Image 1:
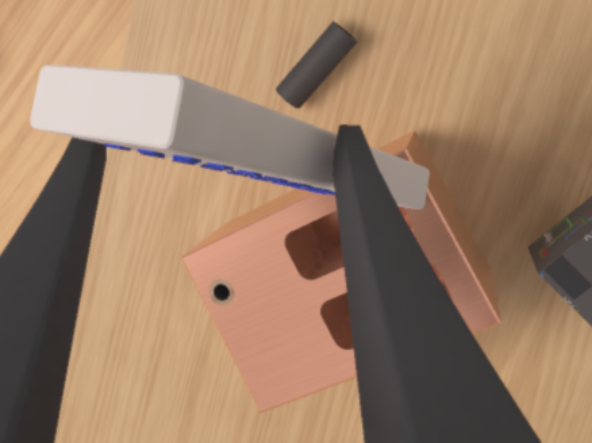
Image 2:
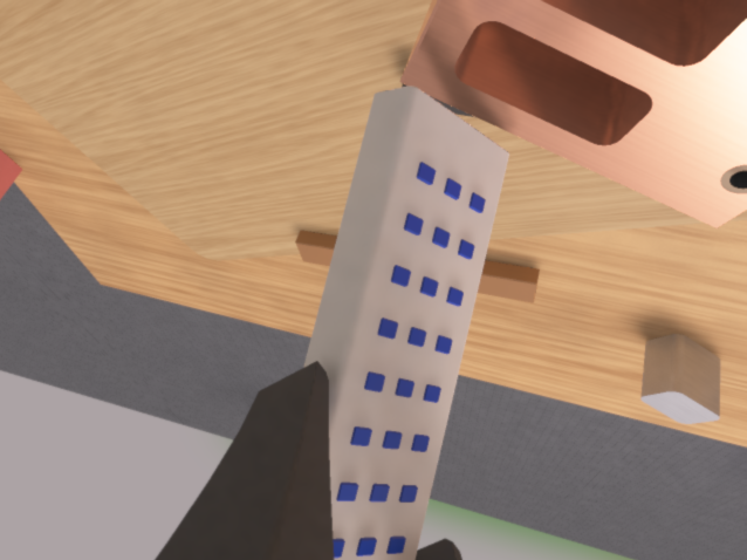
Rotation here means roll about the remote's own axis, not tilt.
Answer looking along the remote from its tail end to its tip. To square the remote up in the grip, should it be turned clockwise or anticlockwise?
anticlockwise
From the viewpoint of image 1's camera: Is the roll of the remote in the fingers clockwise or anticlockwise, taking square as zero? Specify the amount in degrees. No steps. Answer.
10° clockwise
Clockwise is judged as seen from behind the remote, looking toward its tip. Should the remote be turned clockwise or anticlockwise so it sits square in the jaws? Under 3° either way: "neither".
anticlockwise
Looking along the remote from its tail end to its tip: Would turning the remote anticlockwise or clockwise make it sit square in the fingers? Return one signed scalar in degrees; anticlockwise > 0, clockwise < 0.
10
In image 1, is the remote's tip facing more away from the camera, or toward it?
away
